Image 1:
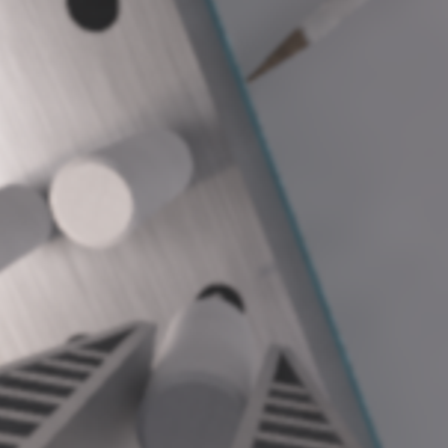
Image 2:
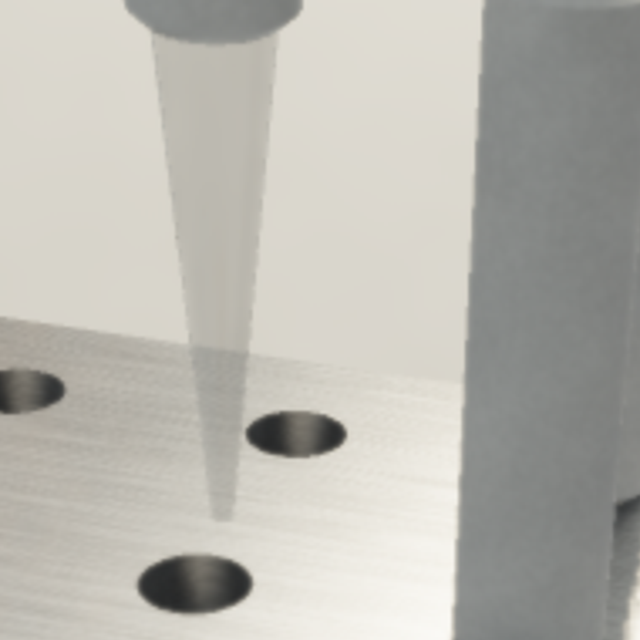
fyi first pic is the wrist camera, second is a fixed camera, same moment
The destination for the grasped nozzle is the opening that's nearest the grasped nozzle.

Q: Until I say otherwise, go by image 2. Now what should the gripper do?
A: Swing the grasped nozzle's tail end 7 deg away from the camera, pivoting on its tip. Move the grasped nozzle 2.4 mm left and 2.9 mm away from the camera. Then guide it straight in.
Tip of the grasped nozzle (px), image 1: (217, 299)
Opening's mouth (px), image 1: (219, 308)
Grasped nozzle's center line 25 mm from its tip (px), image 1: (213, 318)
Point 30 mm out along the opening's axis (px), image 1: (200, 343)
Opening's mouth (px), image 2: (195, 583)
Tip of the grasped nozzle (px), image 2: (222, 516)
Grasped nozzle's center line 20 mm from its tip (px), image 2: (219, 318)
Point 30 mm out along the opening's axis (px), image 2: (192, 275)
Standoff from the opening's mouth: 8.6 mm
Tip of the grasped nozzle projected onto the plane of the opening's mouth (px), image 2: (222, 600)
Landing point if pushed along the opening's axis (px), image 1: (222, 290)
